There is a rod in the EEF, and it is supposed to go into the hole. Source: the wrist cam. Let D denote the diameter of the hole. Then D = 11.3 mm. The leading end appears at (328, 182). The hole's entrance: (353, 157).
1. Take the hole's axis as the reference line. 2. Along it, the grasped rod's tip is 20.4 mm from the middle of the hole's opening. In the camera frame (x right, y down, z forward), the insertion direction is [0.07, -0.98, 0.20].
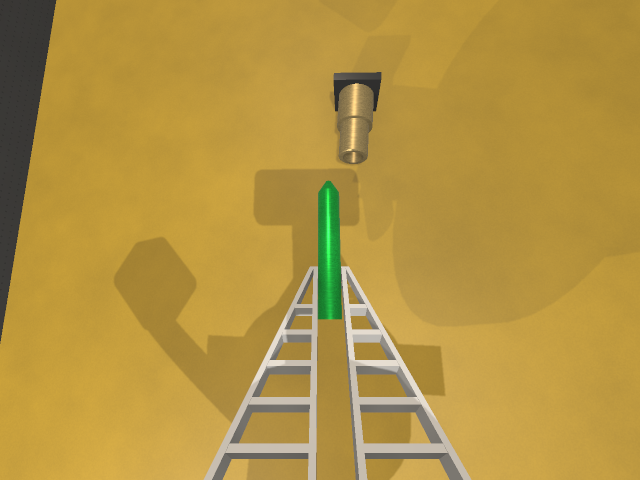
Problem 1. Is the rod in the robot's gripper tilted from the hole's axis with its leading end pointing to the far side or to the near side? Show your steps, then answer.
If it were straight, the rod would be seen about 66° from end-on
It's seen about 61° from end-on
Its back end leans 66 - 61 = 5° to the near side, so its leading end points to the far side
Final answer: far side
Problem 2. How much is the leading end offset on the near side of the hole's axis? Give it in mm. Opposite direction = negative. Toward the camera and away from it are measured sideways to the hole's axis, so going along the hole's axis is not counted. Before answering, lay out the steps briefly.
Leading end at (328, 182), hole at (353, 157)
Gap along the axis ≈ 20.4 mm
Pushed straight in, it lands at (331, 144)
Its miss has a component of 11.8 px to the near side
Scale that way ≈ 0.99 px/mm
Offset = 11.8 / 0.99 = 11.9 mm
Final answer: 11.9
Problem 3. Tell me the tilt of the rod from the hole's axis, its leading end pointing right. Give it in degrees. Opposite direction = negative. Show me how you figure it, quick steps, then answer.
Leading end at (328, 182)
50 mm back along its center line: (329, 283)
If it were straight, that would be at (321, 283)
The difference has a component of 8.5 px right
At about 2.21 px/mm, that's 8.5 / 2.21 = 3.8 mm
Its back end leans asin(3.8 / 50) = 4° that way, so its leading end points left
Final answer: -4
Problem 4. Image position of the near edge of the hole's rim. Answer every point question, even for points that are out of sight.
(353, 152)
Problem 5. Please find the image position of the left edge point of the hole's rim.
(342, 157)
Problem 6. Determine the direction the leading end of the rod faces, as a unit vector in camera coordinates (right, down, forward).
[0.00, -0.96, 0.29]
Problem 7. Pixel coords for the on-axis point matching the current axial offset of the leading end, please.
(351, 192)
